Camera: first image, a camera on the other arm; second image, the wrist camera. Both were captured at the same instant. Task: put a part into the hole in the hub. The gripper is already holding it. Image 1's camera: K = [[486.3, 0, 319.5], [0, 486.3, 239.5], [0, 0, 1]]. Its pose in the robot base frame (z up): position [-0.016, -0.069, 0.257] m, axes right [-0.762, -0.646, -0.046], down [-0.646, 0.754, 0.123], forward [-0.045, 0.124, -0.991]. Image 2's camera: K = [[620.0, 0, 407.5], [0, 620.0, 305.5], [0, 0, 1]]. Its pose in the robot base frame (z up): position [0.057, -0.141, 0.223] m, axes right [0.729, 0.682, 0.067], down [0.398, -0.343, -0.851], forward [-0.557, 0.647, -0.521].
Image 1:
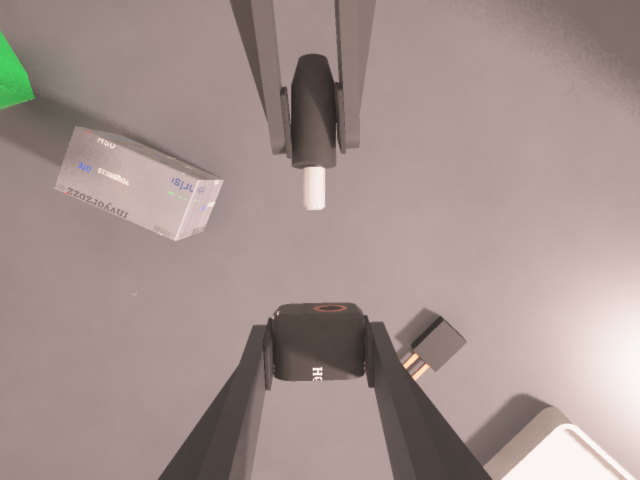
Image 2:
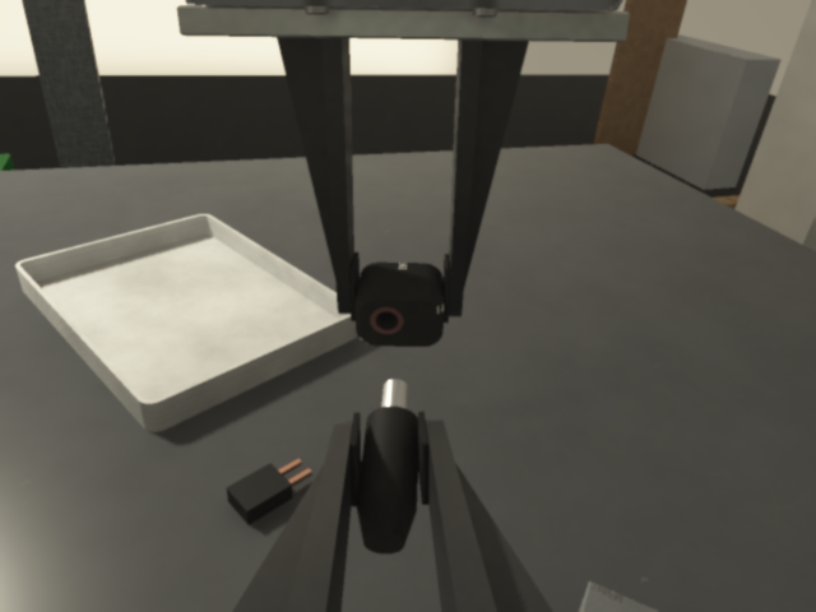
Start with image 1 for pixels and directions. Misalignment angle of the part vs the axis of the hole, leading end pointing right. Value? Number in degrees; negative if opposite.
-1
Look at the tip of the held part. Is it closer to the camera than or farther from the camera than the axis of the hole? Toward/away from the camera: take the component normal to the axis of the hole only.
closer
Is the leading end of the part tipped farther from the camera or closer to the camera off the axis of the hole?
closer
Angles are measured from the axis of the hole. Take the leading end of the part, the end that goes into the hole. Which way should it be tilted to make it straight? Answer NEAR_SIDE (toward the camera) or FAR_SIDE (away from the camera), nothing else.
FAR_SIDE
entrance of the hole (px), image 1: (330,308)
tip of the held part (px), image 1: (314,209)
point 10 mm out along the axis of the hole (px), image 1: (329,269)
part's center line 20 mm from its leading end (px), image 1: (313,130)
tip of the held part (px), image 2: (396,384)
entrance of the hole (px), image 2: (386,320)
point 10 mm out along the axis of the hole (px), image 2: (384,345)
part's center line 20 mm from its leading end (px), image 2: (390,459)
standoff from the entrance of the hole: 25 mm
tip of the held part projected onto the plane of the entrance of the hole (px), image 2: (400,317)
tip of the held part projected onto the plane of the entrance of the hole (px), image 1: (316,309)
